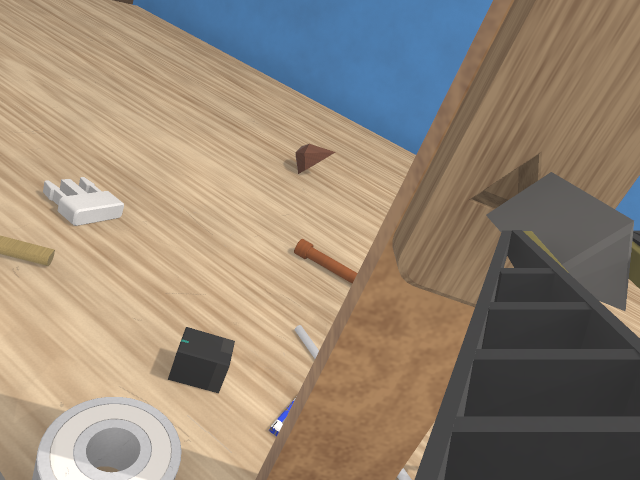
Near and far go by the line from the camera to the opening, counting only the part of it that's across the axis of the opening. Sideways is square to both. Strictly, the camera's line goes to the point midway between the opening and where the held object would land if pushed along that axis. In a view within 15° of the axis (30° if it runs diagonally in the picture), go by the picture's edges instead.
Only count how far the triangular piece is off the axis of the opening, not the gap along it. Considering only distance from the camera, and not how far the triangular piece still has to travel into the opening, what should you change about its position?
Move it closer to the camera
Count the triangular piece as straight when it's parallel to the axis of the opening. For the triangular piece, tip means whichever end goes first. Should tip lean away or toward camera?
toward
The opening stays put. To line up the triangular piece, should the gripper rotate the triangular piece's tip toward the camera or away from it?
Rotate the tip 5° toward the camera.
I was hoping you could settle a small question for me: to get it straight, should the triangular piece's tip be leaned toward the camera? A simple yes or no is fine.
Yes
